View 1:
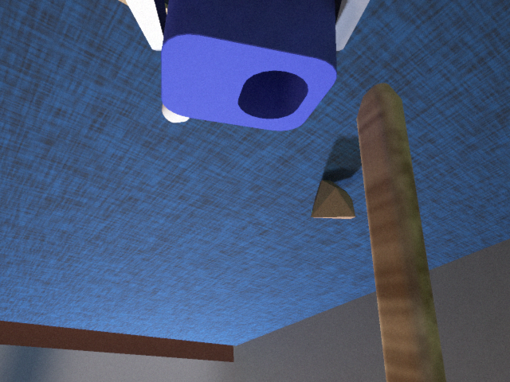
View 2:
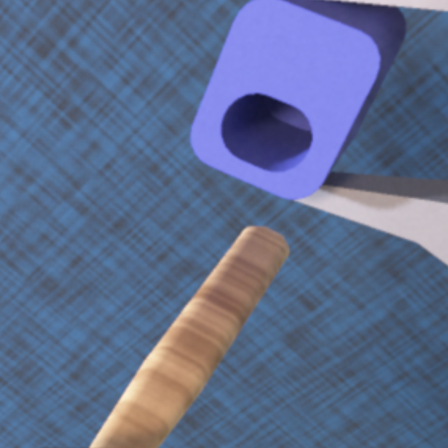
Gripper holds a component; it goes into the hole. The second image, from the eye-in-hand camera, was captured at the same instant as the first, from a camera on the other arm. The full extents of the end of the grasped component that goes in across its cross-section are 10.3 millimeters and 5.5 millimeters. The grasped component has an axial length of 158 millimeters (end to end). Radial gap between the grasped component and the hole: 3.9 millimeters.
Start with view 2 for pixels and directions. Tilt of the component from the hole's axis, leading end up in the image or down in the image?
up
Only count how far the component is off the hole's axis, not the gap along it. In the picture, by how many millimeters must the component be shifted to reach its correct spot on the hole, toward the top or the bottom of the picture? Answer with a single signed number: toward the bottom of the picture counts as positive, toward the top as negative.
-20 mm
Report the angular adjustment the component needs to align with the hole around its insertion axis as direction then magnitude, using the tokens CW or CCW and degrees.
CCW 2.9
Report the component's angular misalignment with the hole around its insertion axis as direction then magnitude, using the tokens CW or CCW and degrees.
CW 2.9
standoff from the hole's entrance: 1 mm
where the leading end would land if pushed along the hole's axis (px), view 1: (375,86)
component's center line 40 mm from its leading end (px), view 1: (405,308)
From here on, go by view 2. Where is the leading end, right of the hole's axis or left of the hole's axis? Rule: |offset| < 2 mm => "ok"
right
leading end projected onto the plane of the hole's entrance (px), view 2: (271,235)
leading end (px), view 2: (269,237)
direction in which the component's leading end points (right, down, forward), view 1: [-0.01, -0.96, 0.30]
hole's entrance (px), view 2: (265,133)
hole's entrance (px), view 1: (271,97)
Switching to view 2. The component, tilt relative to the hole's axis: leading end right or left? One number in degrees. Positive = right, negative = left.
1.2
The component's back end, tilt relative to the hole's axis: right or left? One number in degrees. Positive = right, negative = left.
-1.2
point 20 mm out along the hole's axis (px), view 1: (268,187)
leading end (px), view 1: (375,92)
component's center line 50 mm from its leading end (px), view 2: (192,348)
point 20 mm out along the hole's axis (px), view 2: (239,159)
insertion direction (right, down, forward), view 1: [0.05, -0.95, 0.31]
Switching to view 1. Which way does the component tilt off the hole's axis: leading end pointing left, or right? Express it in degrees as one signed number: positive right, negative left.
-3.5
